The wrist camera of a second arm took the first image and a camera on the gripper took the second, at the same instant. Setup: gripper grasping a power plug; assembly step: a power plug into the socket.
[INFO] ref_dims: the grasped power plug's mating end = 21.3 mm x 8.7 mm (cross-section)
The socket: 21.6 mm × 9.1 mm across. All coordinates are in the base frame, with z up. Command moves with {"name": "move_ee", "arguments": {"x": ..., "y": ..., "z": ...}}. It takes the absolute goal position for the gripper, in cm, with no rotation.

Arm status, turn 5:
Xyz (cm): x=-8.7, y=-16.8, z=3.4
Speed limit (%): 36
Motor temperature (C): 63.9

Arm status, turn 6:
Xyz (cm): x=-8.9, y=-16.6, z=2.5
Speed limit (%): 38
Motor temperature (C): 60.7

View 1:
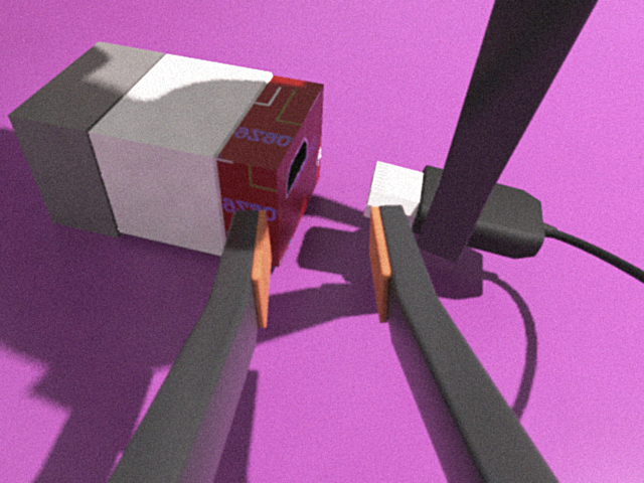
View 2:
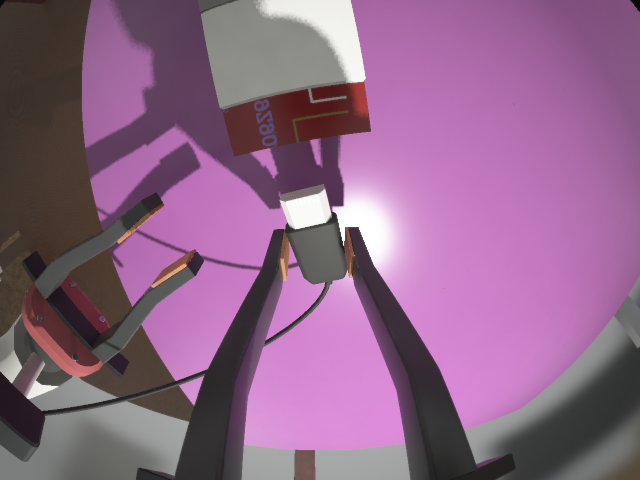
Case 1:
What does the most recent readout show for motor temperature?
60.7 C
